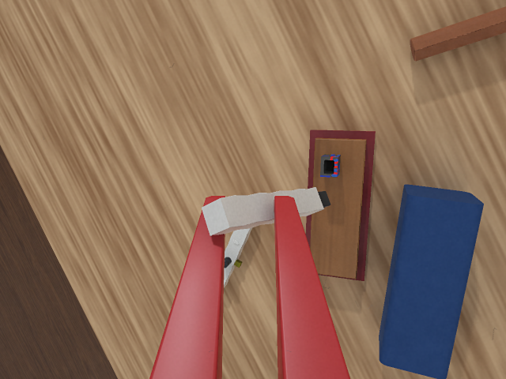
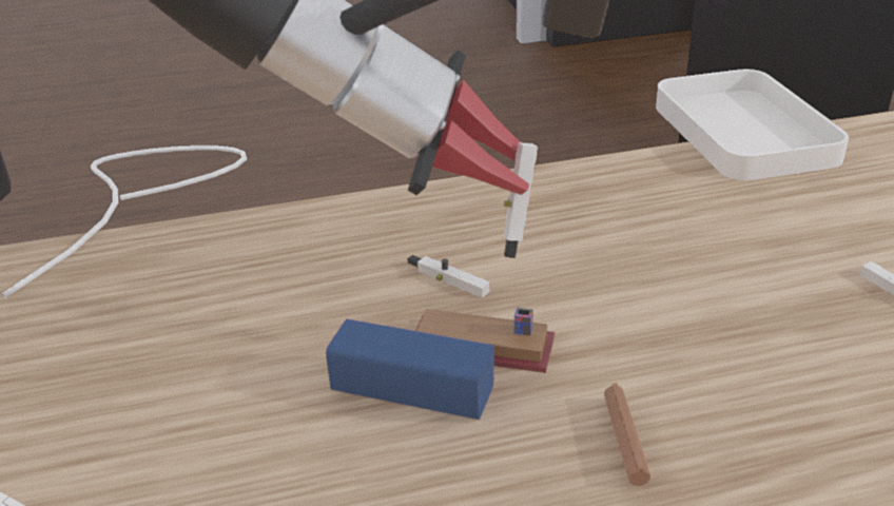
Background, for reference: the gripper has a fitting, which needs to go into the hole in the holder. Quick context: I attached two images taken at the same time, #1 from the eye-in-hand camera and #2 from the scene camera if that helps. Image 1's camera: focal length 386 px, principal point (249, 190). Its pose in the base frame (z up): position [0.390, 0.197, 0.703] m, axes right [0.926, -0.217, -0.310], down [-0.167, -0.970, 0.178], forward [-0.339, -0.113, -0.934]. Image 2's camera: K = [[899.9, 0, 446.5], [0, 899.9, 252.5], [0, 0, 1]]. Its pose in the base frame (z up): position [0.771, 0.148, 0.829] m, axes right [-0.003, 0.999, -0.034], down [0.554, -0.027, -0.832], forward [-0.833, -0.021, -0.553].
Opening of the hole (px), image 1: (329, 167)
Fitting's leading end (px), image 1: (324, 199)
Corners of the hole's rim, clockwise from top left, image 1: (324, 159), (334, 160), (333, 174), (323, 173)
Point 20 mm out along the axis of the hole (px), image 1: (323, 172)
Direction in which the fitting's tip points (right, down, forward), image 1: [0.61, -0.06, 0.79]
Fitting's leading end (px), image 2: (509, 257)
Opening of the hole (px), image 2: (523, 312)
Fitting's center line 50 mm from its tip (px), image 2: (524, 166)
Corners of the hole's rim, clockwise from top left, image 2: (518, 309), (530, 310), (528, 315), (517, 314)
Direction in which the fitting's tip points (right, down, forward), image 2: [-0.14, 0.95, 0.27]
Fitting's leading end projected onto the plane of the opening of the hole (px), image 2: (509, 314)
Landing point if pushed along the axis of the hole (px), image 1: (334, 183)
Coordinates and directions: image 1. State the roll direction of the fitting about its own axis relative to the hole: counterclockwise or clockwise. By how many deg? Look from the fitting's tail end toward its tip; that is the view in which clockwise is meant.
Counterclockwise, 27°
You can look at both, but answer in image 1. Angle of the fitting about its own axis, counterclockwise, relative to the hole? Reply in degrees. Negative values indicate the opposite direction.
27
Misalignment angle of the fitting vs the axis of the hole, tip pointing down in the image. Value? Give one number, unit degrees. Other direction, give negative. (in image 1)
5
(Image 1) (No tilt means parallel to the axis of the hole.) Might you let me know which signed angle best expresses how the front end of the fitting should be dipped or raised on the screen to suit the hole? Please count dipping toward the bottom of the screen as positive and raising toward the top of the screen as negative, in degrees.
-5°
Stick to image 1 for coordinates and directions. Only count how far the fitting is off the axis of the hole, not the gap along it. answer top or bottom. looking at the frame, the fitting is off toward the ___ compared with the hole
bottom
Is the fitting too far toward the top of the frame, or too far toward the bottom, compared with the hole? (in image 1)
Too far toward the bottom
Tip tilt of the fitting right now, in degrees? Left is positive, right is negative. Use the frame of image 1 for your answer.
-19°
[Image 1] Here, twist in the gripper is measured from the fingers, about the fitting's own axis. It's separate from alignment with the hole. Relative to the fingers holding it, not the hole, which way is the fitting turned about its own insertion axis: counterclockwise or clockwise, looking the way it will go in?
Counterclockwise
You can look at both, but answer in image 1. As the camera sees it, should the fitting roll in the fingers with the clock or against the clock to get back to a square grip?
with the clock
